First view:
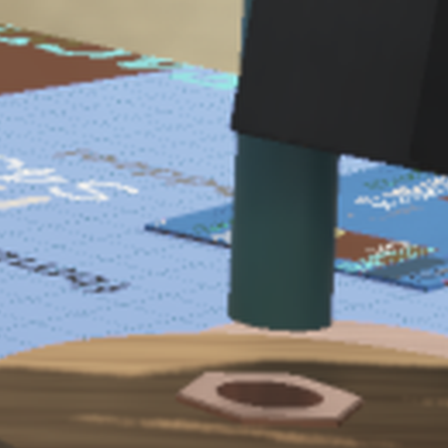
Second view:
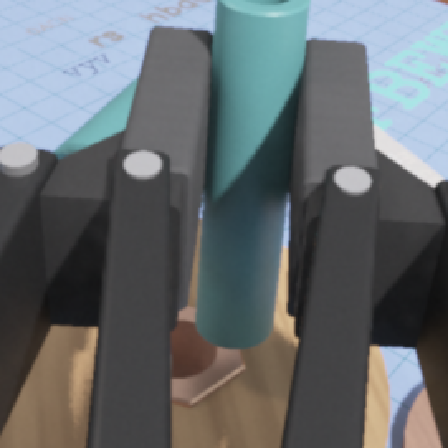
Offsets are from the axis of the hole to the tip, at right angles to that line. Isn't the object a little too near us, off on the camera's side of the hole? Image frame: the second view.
Yes
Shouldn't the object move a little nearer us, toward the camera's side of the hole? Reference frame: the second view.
No
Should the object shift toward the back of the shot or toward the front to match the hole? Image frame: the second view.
Toward the back
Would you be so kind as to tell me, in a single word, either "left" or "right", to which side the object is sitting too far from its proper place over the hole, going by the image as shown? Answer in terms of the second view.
right
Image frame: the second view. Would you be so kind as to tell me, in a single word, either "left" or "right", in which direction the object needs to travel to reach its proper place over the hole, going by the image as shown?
left
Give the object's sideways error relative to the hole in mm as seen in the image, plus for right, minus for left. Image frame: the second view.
+9.5 mm
